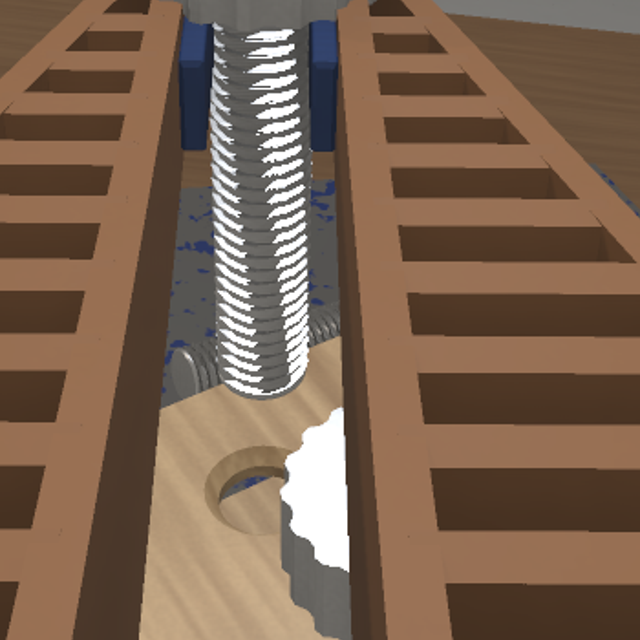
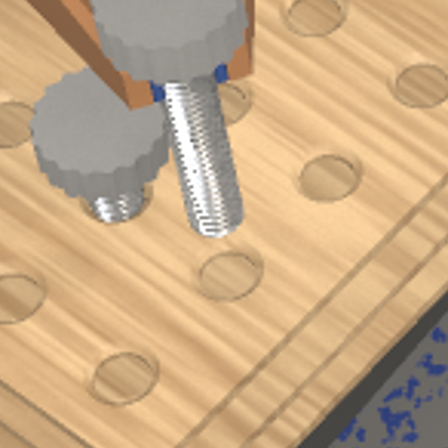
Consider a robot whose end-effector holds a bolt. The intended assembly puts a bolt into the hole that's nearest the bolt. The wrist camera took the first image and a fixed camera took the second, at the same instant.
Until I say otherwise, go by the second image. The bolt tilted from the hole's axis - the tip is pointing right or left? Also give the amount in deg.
1 degree right
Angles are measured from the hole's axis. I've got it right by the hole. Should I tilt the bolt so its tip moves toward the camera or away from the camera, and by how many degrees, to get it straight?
Tip away from the camera, 5°
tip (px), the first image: (262, 368)
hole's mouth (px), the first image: (263, 488)
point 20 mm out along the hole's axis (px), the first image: (262, 374)
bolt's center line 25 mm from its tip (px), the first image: (261, 217)
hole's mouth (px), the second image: (226, 270)
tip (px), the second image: (216, 217)
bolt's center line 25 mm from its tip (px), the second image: (199, 142)
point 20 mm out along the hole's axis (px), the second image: (217, 219)
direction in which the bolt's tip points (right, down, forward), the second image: [-0.05, 0.65, 0.76]
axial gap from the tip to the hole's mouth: 21.0 mm
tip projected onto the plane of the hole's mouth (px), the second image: (226, 269)
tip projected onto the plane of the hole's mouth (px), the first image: (263, 488)
